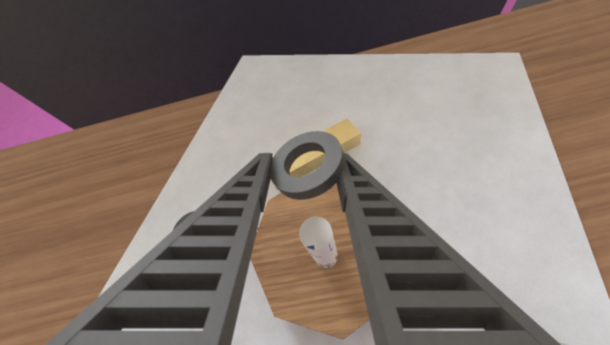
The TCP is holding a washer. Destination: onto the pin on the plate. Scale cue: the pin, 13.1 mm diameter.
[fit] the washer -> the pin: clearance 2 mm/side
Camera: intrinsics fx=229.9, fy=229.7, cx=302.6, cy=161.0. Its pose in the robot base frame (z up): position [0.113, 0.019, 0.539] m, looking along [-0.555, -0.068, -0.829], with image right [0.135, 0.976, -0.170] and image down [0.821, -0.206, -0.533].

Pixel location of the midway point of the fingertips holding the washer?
(303, 159)
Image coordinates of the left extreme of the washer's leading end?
(276, 183)
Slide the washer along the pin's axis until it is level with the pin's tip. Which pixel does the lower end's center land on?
(313, 182)
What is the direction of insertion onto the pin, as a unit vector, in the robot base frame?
[0.00, 0.00, -1.00]
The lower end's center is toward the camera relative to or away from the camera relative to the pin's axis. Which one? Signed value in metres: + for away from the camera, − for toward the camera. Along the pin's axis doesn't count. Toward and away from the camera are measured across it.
0.0213
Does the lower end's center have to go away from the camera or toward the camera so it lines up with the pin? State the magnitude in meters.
toward, 0.0213 m
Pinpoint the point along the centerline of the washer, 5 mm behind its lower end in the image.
(304, 159)
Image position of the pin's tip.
(315, 232)
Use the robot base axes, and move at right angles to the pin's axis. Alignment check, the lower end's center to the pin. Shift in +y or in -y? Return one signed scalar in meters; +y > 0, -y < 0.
-0.0028
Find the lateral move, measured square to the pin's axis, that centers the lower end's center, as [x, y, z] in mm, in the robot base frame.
[22.0, -2.8, 0.0]
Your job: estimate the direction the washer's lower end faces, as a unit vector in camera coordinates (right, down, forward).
[0.38, 0.61, 0.69]
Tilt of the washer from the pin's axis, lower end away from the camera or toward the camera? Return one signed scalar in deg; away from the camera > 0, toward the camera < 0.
-12
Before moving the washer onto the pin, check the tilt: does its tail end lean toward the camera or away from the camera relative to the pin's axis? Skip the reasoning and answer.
away
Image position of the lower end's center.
(309, 167)
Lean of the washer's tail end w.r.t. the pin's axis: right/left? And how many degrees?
left, 10°
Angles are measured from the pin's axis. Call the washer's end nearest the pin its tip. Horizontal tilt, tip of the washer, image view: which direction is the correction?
Left
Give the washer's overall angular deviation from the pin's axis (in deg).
15°
